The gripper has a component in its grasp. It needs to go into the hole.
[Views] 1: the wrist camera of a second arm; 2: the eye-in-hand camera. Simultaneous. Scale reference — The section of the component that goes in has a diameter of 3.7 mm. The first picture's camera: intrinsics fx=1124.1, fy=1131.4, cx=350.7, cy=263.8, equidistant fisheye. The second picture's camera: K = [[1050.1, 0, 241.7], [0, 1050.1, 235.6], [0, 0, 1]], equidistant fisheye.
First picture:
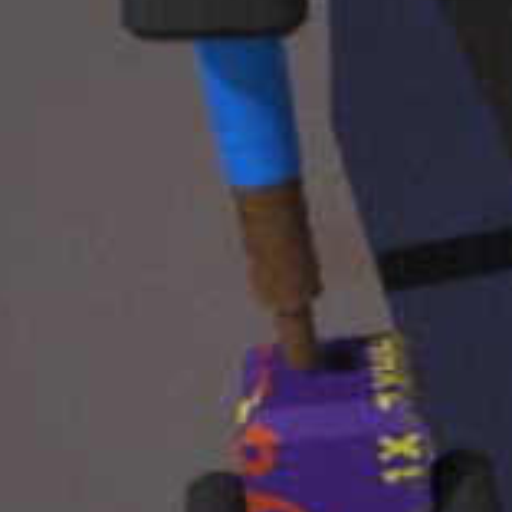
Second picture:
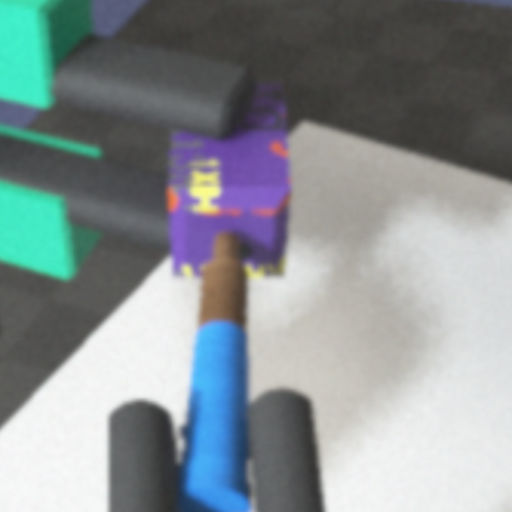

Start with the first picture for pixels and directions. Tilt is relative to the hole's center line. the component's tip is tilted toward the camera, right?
no
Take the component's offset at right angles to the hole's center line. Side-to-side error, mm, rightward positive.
-4 mm
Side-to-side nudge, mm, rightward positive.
4 mm
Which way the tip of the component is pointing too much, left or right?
It points too much to the right.
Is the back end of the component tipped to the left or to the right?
left
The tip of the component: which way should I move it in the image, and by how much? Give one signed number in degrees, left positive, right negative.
4°
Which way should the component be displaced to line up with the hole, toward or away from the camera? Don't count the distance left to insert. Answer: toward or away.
away
